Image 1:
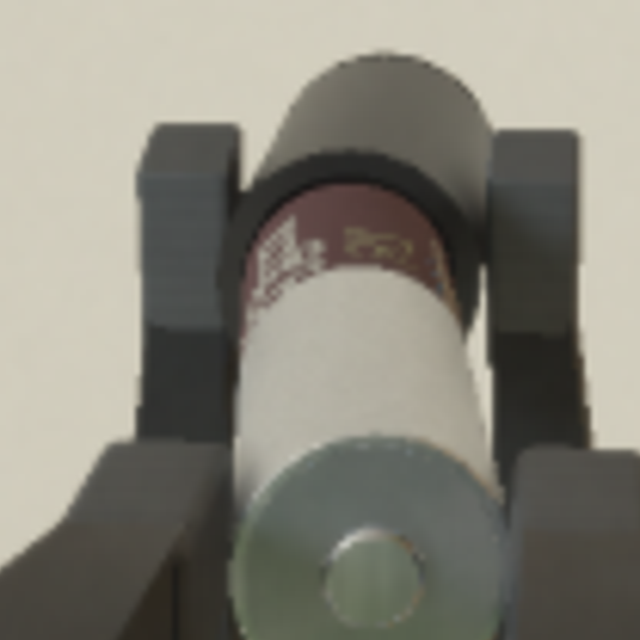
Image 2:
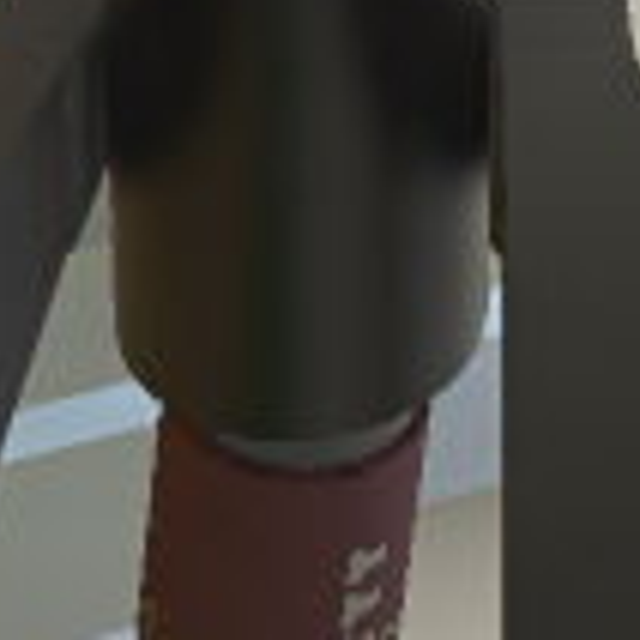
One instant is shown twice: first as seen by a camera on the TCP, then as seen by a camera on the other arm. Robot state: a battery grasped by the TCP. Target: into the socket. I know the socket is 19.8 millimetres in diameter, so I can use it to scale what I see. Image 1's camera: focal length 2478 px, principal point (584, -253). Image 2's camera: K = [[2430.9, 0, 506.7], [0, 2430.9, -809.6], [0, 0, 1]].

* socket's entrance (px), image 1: (349, 280)
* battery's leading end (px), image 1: (347, 283)
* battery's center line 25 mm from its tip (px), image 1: (354, 372)
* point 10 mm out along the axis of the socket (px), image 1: (339, 312)
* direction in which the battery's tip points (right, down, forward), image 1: [-0.12, -0.07, 0.99]
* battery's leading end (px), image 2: (299, 374)
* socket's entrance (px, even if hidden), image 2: (302, 304)
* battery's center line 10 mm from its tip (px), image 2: (284, 497)
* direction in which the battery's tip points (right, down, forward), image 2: [0.13, -0.96, -0.24]
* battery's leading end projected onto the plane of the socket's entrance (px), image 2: (298, 286)
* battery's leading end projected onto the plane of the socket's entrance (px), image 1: (353, 261)

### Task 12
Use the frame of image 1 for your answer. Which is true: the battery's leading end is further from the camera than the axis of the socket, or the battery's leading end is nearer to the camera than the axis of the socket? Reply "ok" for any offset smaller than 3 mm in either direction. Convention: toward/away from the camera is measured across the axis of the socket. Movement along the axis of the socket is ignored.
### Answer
ok

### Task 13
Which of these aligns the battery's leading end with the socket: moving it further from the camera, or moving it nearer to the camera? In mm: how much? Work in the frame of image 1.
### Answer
1.8 mm further

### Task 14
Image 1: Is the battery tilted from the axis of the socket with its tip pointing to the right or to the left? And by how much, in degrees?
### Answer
6° left

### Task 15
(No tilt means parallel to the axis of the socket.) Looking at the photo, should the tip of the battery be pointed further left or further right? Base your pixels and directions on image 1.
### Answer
It should be pointed further right.

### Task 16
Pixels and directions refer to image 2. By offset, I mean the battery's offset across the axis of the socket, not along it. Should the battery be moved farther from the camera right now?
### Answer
No

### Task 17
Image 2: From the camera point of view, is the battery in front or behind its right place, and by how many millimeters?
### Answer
Behind, 1.8 mm

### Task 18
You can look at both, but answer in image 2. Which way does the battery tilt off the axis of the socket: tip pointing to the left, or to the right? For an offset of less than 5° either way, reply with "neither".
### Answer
right

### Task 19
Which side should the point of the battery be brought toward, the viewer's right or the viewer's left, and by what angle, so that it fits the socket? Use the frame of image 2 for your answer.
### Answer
The viewer's left, 7°
